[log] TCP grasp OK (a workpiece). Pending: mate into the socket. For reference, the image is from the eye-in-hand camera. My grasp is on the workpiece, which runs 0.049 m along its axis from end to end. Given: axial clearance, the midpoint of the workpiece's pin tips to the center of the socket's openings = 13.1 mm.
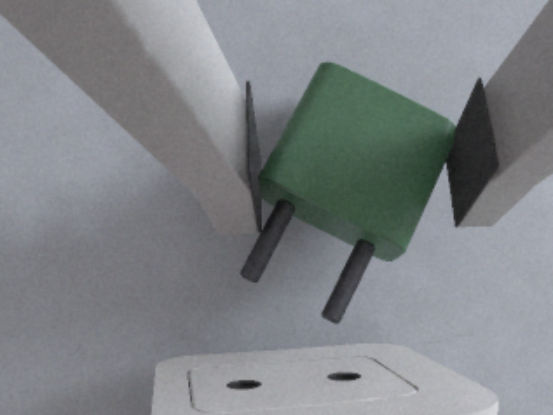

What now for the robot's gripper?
Tilt the workpiece's tail end 28.5° left and 14.2° towards the camera, pivoting on its tip. Twist it 11.5° counterclockwise, as seen from its tail end. Move the workpiece 0.8 mm right and 15.8 mm towards the camera. Then guide it straight in.

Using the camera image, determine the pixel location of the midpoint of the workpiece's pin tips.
[288, 299]

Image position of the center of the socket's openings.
[294, 380]

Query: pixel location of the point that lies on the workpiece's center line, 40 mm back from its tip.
[369, 139]

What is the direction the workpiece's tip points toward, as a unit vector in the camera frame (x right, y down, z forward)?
[-0.46, 0.88, -0.15]

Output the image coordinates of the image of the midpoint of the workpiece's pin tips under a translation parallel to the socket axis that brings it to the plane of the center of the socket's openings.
[290, 361]
